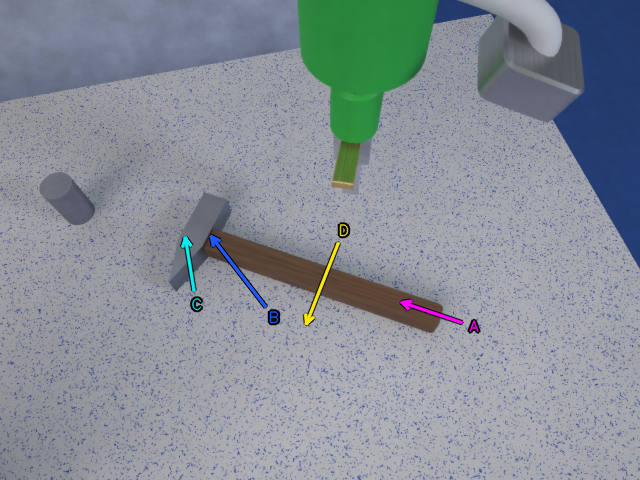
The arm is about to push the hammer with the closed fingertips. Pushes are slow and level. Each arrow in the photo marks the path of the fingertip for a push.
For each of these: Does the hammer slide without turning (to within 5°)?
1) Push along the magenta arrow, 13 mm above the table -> Yes
